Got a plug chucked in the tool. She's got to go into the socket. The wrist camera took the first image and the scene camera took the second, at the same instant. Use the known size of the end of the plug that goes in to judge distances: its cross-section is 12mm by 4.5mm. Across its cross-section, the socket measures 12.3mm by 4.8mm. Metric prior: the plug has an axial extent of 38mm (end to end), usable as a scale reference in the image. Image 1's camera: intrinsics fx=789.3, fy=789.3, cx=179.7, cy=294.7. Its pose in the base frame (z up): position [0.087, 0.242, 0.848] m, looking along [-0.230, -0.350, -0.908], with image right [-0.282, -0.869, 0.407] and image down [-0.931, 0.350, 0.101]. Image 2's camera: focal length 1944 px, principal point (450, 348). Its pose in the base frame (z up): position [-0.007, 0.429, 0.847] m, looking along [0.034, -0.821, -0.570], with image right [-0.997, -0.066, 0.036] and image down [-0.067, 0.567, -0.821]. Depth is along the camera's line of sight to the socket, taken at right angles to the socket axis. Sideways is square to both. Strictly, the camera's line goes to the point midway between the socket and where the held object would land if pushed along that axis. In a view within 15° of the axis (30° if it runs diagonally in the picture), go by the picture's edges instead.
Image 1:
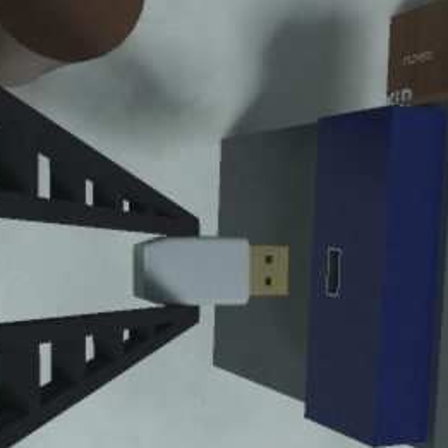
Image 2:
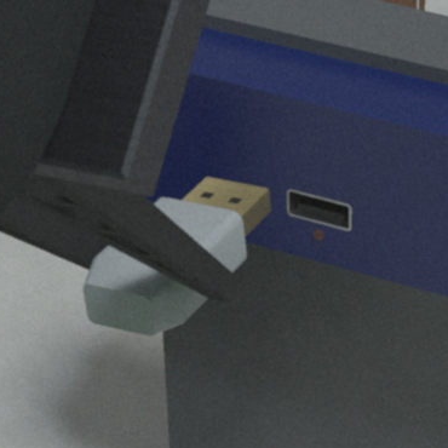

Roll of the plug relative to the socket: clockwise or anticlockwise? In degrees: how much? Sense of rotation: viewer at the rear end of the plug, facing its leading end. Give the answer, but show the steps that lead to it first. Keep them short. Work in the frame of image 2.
Across its leading end, its midline runs from (207, 187) to (270, 199)
Matched to the socket, that would run from (207, 185) to (270, 201)
So it's rolled about 4° anticlockwise
=> Anticlockwise, 4°
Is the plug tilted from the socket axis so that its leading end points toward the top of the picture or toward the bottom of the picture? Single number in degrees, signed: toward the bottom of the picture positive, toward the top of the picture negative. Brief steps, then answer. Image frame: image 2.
Leading end at (239, 193)
30 mm back along its center line: (146, 283)
If it were straight, that would be at (145, 280)
The difference has a component of 2.9 px toward the bottom of the picture
At about 6.48 px/mm, that's 2.9 / 6.48 = 0.4 mm
Its rear end leans asin(0.4 / 30) = 1° that way, so its leading end points toward the top of the picture
=> -1
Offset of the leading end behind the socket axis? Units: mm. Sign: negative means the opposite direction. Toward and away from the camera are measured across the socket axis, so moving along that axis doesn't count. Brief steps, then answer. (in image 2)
Image 2: leading end at (239, 193), socket at (319, 209)
Image 1: leading end at (284, 270), socket at (333, 271)
Let g be the gap along the axis, d the offset away from image 2's camera, and s the offset downward in image 2
s ≈ -11.7 mm
In image 2 it looks 7.6 mm out along the axis: 0.64 g + 0.76 d + 0.02 s = 7.6
In image 1 it looks -0.3 mm across the axis (down is positive): -0.68 d + 0.73 s = -0.3
Solving: g = 26.6 mm, d = -12.1 mm
=> -12.1
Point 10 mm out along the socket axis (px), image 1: (303, 271)
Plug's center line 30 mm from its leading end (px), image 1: (171, 270)
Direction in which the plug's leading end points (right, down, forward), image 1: [0.92, -0.01, 0.39]
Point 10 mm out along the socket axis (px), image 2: (293, 235)
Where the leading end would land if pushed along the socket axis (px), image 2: (311, 126)
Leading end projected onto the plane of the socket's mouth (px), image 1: (371, 270)
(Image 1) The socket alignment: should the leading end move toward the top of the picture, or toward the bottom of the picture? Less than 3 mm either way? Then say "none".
none
